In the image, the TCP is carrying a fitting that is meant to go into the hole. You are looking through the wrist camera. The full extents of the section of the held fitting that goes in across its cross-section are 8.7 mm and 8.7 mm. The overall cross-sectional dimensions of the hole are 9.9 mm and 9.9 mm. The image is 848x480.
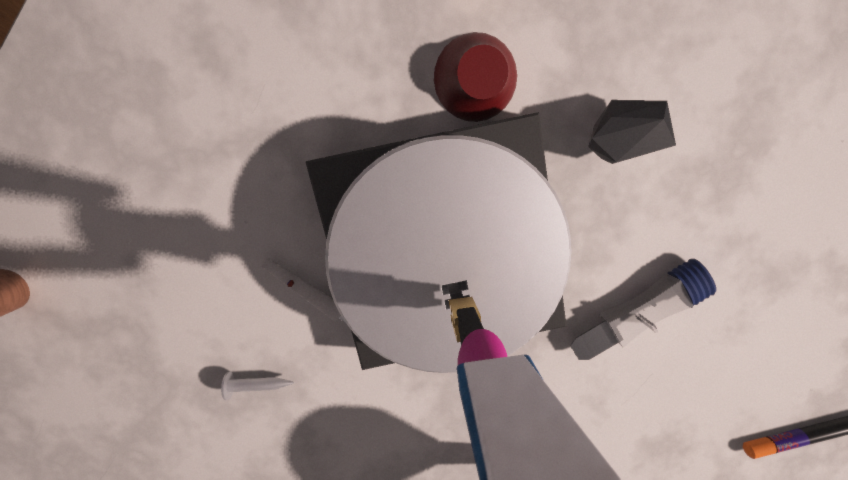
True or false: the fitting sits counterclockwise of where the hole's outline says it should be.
False.

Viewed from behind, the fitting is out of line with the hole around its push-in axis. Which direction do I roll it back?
Counterclockwise

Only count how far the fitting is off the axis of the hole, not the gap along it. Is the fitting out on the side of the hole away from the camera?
Yes
